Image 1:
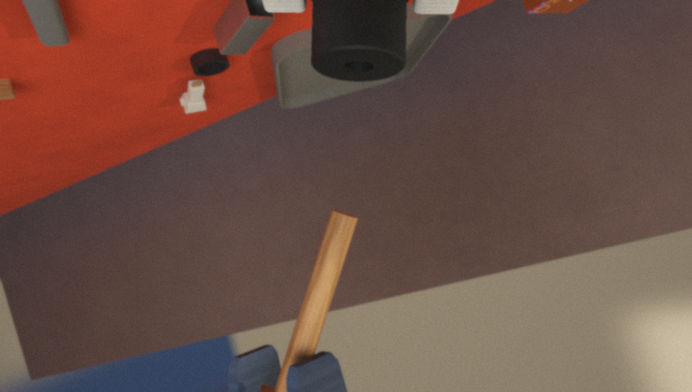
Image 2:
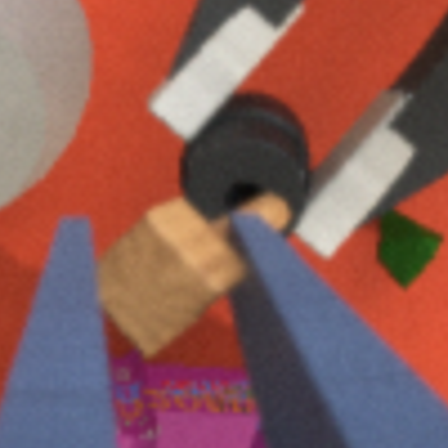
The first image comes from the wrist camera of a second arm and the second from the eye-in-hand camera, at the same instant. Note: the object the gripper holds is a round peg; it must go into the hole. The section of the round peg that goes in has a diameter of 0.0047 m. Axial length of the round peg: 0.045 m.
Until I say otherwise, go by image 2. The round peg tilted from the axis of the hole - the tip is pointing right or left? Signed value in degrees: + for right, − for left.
15
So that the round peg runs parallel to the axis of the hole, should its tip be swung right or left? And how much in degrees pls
left, 15 degrees
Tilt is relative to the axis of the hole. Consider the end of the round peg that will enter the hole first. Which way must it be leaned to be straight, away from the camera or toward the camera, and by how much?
Toward the camera, 9°
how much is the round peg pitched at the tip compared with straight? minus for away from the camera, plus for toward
-9°
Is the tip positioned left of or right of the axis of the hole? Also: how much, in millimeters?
right, 3.3 mm
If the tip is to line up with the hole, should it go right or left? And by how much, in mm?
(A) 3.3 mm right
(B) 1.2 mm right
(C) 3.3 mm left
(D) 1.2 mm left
C
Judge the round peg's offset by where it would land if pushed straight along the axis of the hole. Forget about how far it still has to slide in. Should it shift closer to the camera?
No
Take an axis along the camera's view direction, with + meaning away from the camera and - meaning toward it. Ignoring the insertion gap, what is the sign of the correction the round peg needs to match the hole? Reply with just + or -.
+
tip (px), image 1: (344, 213)
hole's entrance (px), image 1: (358, 66)
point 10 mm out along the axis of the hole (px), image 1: (357, 118)
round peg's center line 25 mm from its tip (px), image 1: (301, 350)
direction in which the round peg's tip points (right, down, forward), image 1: [0.30, -0.95, -0.03]
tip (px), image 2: (269, 214)
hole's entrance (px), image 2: (244, 199)
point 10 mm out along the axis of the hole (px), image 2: (244, 219)
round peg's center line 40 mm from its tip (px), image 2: (165, 275)
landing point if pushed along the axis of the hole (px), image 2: (267, 158)
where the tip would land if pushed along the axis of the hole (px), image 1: (348, 52)
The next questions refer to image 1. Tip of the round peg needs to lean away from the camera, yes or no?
Yes
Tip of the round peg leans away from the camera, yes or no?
No
